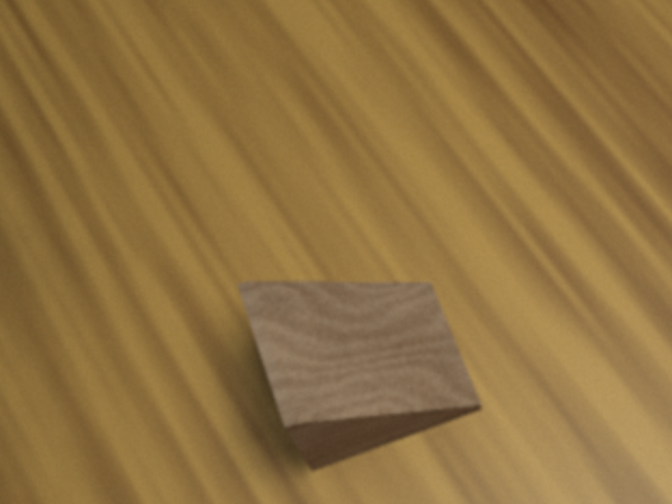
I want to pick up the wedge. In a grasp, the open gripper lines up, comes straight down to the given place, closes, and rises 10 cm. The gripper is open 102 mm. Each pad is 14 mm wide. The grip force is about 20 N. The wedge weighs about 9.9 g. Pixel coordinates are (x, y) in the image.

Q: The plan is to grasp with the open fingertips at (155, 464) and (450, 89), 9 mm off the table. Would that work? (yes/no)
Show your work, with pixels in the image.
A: Way in: clear.
The fingers overlap it by 18 mm from their tips.
They only catch its edge, so the first finger pushes it aside.
Answer: no
